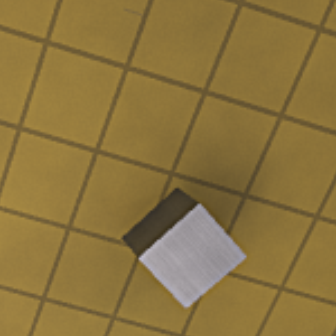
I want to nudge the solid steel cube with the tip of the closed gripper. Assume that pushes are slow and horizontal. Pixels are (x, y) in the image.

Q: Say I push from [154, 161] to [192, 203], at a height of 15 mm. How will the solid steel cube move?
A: It slides, and turns clockwise by about 30° (seen from above).
